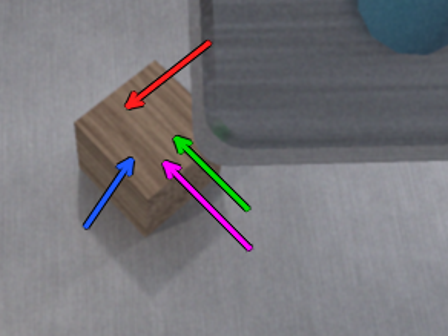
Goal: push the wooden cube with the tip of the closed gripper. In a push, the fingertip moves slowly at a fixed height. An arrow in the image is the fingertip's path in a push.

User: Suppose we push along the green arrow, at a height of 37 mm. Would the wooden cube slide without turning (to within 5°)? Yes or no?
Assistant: No
